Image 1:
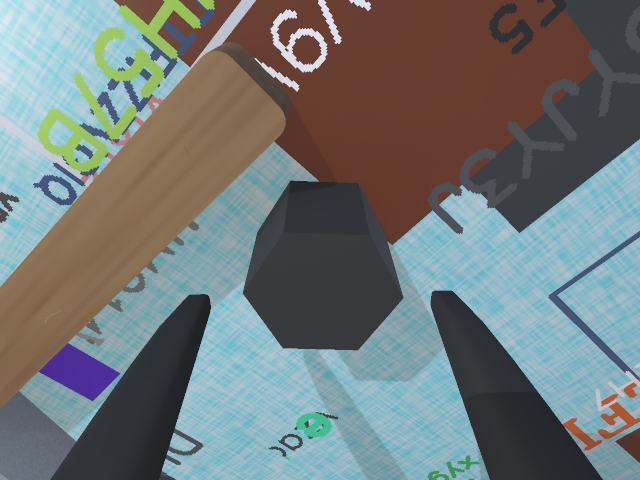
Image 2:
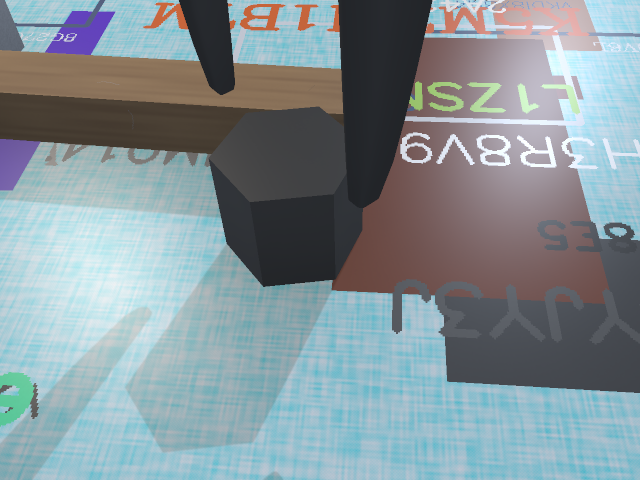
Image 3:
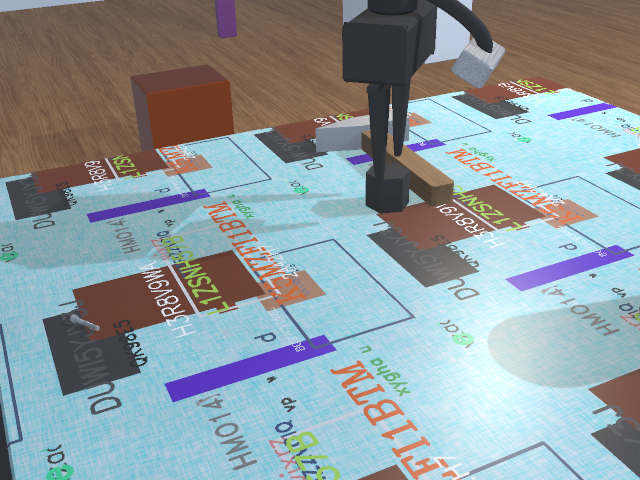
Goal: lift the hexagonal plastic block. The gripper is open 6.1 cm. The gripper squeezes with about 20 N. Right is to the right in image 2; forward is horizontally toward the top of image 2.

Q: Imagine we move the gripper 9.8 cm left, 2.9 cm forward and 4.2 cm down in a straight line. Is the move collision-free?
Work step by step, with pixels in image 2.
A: Path of the gripper's tip: [286, 139] to [33, 182]
Height above the table: 4.1 cm to -0.1 cm
After 1.0 cm, a finger hits the hexagonal plastic block at [329, 194].
Answer: No
